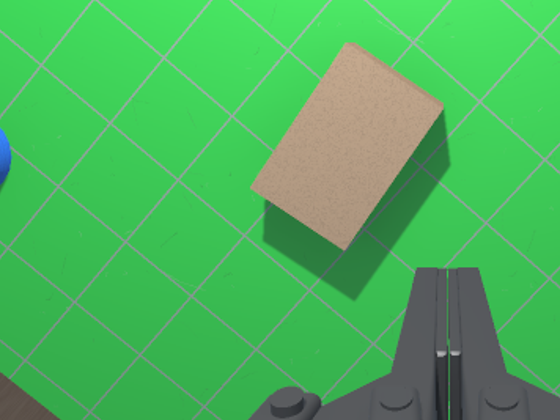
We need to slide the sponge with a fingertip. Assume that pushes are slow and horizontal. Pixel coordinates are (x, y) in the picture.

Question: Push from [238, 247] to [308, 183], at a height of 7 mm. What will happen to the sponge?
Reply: It slides along with almost no turn.
